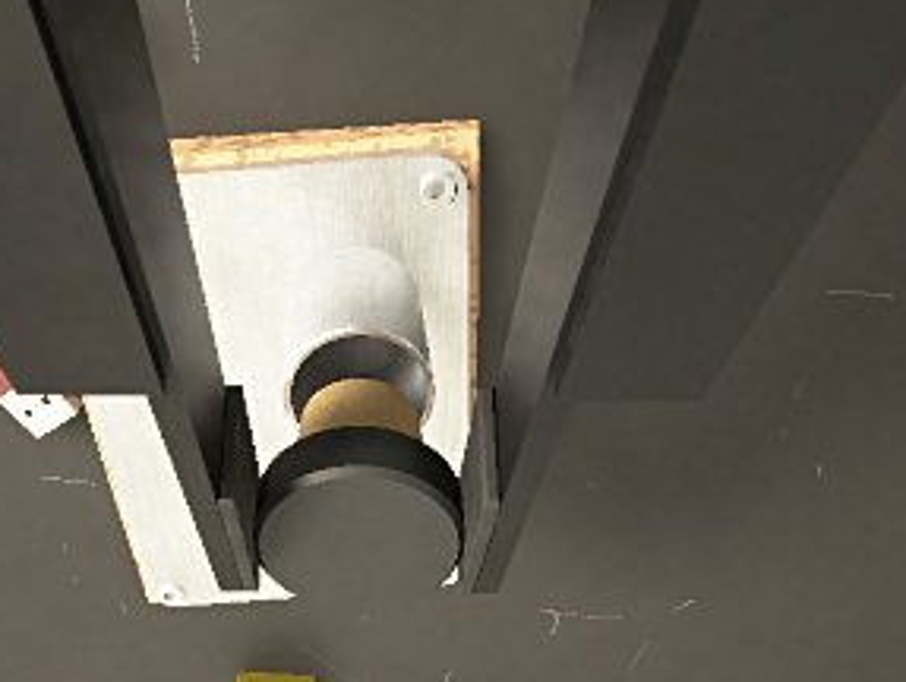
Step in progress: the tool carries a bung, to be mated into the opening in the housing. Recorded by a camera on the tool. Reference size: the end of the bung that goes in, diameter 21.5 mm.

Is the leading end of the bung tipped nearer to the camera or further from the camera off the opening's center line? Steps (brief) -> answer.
If it were straight, the bung would be seen about 34° from end-on
It's seen about 40° from end-on
Its back end leans 40 - 34 = 6° further from the camera, so its leading end points nearer to the camera
Answer: nearer
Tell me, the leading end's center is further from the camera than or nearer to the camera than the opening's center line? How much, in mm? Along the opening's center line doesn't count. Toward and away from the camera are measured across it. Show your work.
Leading end at (360, 426), opening at (359, 397)
Gap along the axis ≈ 2.9 mm
Pushed straight in, it lands at (359, 416)
Its miss has a component of 18.8 px further from the camera
Scale that way ≈ 5.3 px/mm
Offset = 18.8 / 5.3 = 3.5 mm
Answer: further, 3.5 mm
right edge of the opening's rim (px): (427, 393)
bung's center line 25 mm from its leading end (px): (359, 541)
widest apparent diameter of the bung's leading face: 117 px
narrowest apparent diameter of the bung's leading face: 90 px
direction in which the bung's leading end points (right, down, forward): [0.00, -0.75, 0.66]
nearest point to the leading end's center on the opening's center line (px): (359, 407)
